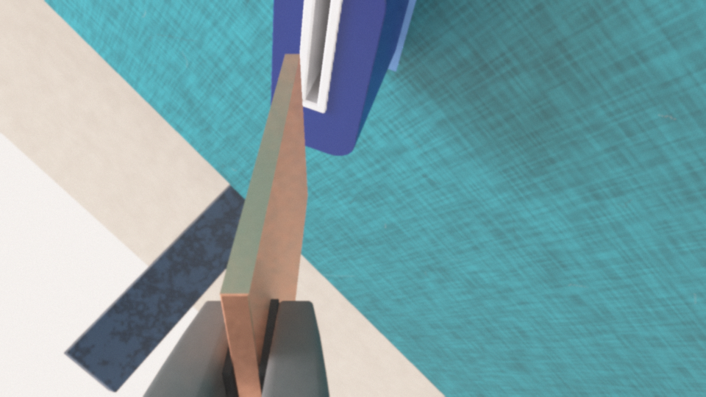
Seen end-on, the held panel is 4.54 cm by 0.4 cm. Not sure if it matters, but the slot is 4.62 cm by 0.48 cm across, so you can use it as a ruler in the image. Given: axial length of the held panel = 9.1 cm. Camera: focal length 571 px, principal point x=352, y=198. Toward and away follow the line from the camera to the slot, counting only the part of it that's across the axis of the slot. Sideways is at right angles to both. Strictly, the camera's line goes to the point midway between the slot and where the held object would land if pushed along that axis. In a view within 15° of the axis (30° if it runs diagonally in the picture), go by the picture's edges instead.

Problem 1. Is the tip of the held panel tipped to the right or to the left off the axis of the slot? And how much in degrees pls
Left, 8°
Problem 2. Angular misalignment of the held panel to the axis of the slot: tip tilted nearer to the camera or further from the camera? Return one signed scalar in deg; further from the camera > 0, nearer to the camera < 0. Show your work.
If it were straight, the held panel would be seen about 53° from end-on
It's seen about 28° from end-on
Its back end leans 53 - 28 = 25° nearer to the camera, so its tip points further from the camera
=> 25
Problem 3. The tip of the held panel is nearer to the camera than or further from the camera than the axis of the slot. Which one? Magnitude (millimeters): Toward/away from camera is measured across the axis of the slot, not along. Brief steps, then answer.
Tip at x=297, y=130, slot at x=316, y=55
Gap along the axis ≈ 33.3 mm
Pushed straight in, it lands at x=335, y=55
Its miss has a component of 8.8 px nearer to the camera
Scale that way ≈ 2.23 px/mm
Offset = 8.8 / 2.23 = 3.9 mm
=> Nearer, 3.9 mm
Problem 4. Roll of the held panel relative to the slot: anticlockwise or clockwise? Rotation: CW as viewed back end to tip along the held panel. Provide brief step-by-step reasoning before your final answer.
Across its tip, its midline runs from x=290, y=130 to x=304, y=130
Matched to the slot, that would run from x=290, y=128 to x=304, y=131
So it's rolled about 12° anticlockwise
=> Anticlockwise
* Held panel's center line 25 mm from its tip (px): x=289, y=176
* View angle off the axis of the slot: 46°
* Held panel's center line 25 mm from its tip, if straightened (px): x=262, y=197
